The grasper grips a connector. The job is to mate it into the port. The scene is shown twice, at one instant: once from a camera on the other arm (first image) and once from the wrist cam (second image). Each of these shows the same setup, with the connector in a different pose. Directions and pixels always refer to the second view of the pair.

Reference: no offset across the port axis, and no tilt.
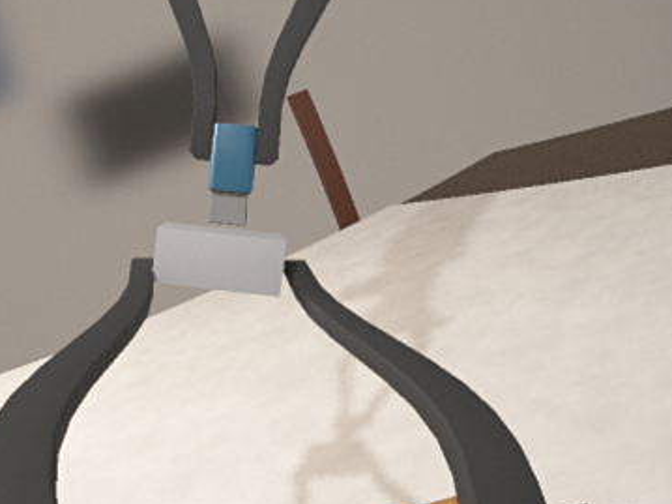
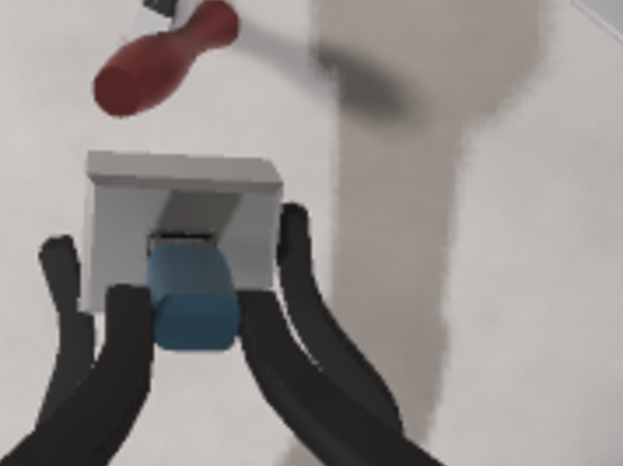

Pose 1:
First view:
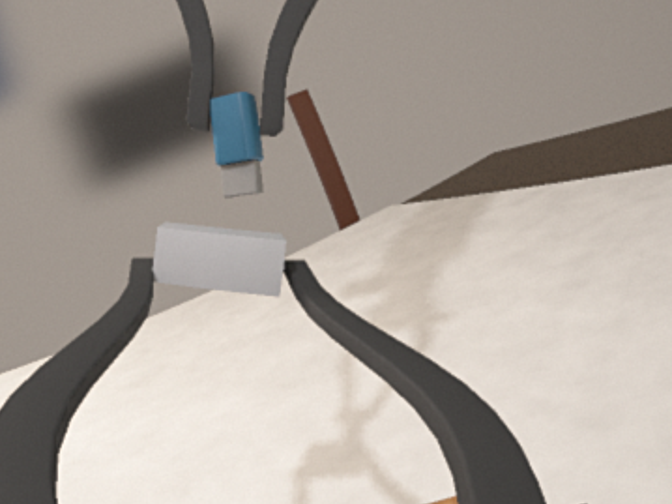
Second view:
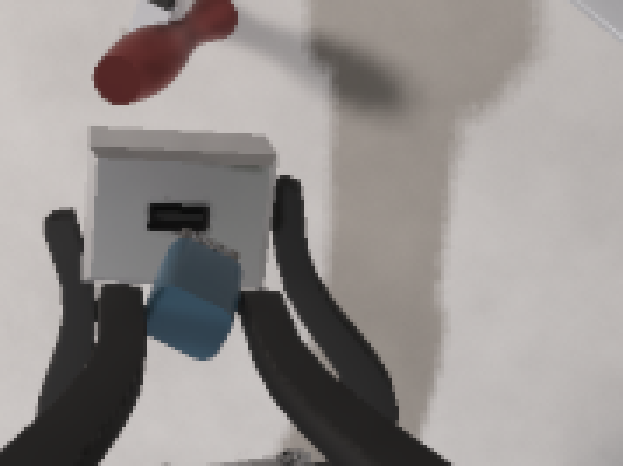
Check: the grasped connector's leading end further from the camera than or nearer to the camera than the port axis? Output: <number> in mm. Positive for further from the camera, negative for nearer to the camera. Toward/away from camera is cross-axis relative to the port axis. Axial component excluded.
+3
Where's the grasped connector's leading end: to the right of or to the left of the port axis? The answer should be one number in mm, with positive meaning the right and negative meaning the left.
+3
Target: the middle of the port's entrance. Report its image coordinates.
(179, 218)
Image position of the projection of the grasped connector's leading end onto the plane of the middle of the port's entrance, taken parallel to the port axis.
(200, 231)

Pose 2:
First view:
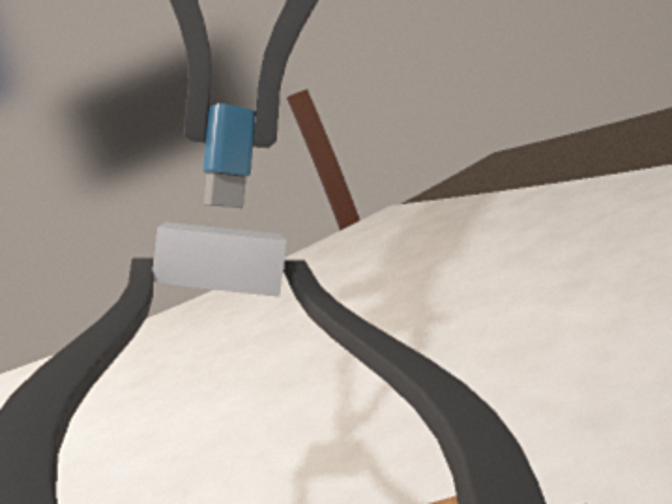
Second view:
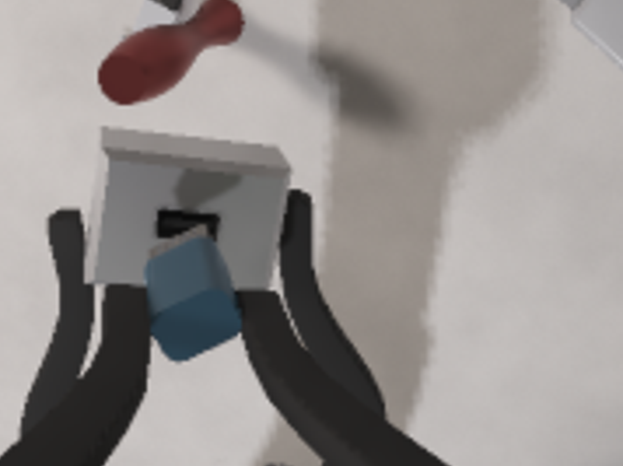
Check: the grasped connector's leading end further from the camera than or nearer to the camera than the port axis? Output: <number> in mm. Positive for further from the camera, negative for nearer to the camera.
+1
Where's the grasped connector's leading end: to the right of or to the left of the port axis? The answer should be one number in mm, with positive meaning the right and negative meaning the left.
-2
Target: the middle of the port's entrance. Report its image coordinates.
(187, 226)
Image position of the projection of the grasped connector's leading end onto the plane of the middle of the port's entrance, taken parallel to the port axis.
(178, 234)
